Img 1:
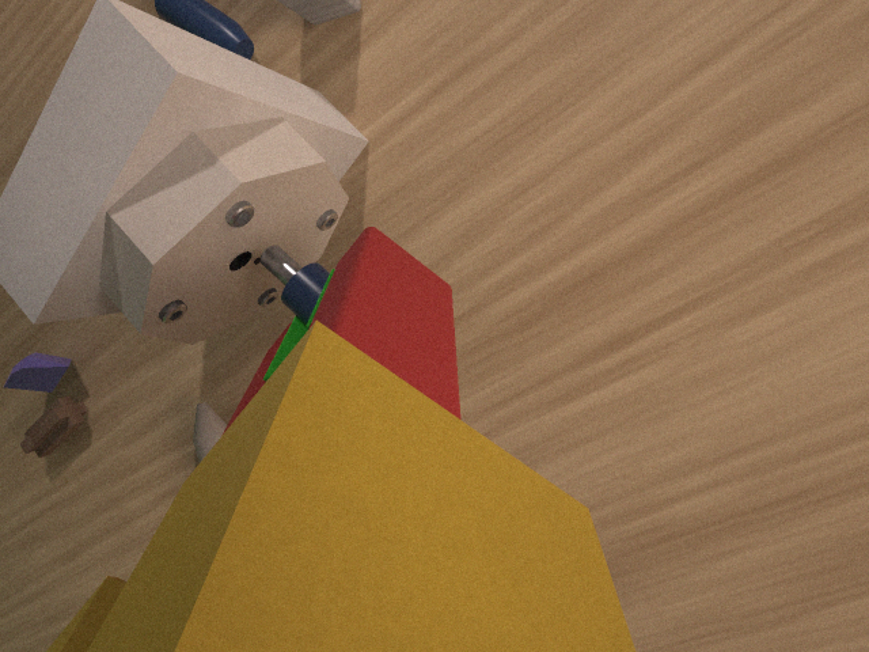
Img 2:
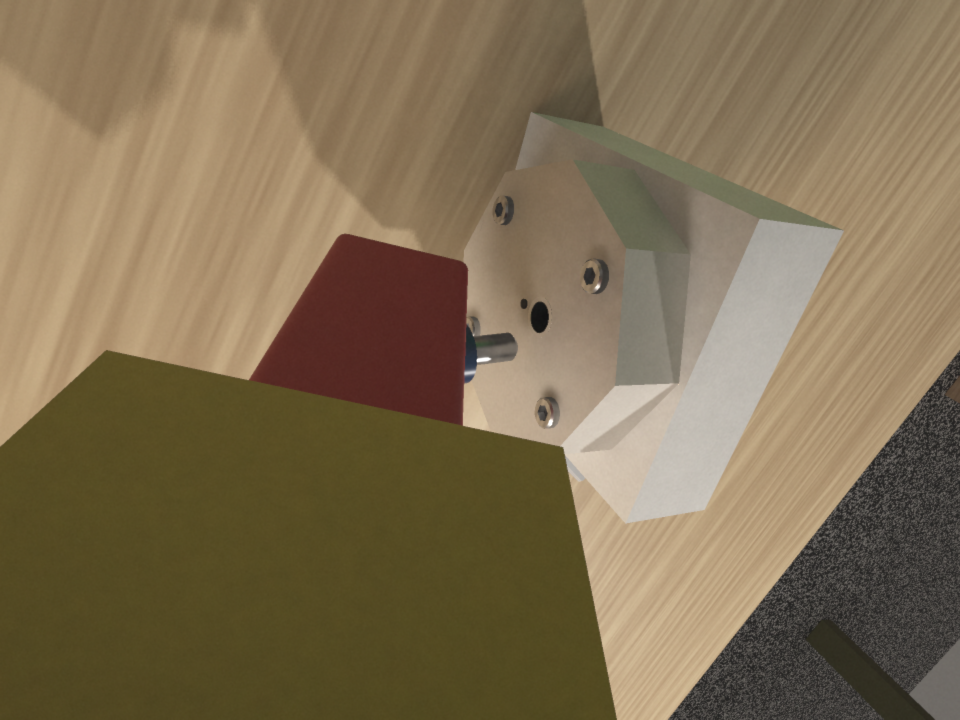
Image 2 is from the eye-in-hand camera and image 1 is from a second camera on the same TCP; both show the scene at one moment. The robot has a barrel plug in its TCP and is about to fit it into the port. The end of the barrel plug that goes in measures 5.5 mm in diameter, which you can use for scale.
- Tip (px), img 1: (267, 252)
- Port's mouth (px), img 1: (240, 261)
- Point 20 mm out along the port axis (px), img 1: (297, 323)
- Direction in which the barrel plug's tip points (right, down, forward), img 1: [-0.74, -0.64, 0.20]
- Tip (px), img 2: (512, 346)
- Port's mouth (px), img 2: (539, 317)
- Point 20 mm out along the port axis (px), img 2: (447, 315)
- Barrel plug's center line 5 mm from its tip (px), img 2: (490, 348)
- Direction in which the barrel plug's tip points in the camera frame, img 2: [0.88, -0.10, 0.47]
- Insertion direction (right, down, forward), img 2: [0.87, -0.01, 0.50]
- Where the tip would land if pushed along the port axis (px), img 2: (530, 346)
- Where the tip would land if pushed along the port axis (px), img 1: (255, 240)

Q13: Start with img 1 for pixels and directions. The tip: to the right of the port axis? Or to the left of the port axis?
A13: Right

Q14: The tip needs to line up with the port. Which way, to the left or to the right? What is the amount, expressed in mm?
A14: Left, 5.7 mm

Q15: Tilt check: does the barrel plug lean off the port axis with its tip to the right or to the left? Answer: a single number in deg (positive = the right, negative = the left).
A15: -5

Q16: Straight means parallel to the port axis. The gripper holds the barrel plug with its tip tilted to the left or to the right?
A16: The tip is tilted to the left.

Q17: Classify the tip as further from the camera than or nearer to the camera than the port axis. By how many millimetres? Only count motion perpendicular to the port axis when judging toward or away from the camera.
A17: Nearer, 3.0 mm

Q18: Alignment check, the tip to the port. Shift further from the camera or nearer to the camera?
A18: Further

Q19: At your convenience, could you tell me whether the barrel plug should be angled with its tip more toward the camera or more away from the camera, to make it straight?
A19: Toward

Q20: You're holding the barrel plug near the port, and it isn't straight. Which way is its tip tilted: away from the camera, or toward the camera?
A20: away
